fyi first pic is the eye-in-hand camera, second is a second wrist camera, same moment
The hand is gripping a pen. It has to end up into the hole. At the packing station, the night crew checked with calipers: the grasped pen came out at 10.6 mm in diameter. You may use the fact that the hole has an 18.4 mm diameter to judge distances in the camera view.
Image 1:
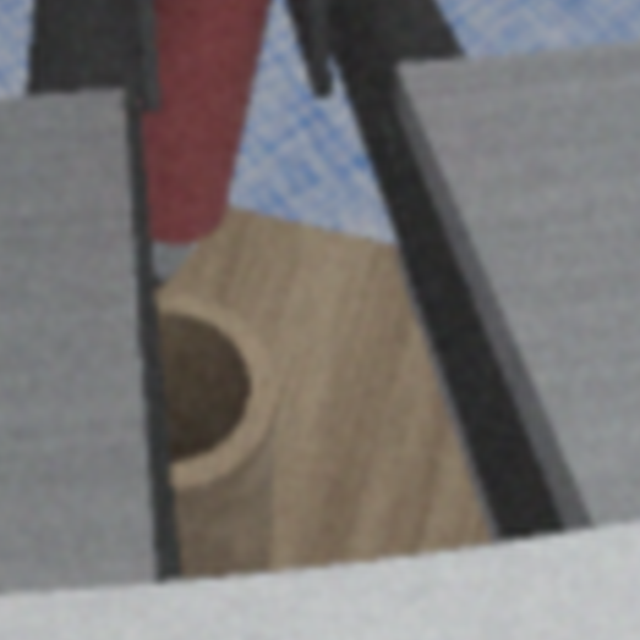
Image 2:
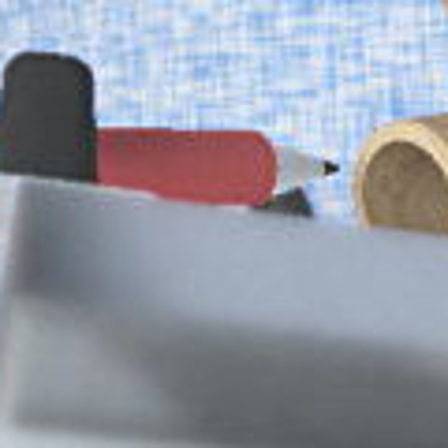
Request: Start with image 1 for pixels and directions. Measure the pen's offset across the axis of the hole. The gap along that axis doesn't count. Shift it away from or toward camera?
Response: Toward
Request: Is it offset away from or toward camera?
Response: Away
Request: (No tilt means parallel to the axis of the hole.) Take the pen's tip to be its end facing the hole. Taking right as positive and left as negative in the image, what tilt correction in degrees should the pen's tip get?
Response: 9°
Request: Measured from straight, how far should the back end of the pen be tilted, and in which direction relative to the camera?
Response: 3°, toward the camera
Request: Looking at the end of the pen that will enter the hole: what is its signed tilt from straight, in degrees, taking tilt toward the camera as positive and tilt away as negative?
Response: 3°
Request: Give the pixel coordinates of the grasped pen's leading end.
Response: [159, 285]
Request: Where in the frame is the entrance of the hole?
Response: [165, 385]
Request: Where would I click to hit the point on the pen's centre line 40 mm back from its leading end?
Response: [204, 35]
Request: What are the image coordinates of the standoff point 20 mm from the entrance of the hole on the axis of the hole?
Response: [155, 295]
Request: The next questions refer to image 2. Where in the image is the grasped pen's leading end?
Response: [337, 168]
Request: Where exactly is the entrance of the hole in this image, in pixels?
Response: [406, 205]
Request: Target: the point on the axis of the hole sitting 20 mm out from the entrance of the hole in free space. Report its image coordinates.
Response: [292, 230]
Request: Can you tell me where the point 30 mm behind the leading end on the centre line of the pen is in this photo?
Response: [162, 168]
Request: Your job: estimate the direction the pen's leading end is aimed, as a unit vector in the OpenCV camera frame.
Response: [0.87, 0.01, 0.50]
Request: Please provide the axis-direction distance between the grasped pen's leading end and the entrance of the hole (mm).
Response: 5.2 mm
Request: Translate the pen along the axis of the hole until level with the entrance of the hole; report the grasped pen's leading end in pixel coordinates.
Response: [365, 162]
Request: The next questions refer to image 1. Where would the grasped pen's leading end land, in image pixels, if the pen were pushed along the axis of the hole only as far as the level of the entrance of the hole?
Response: [161, 308]
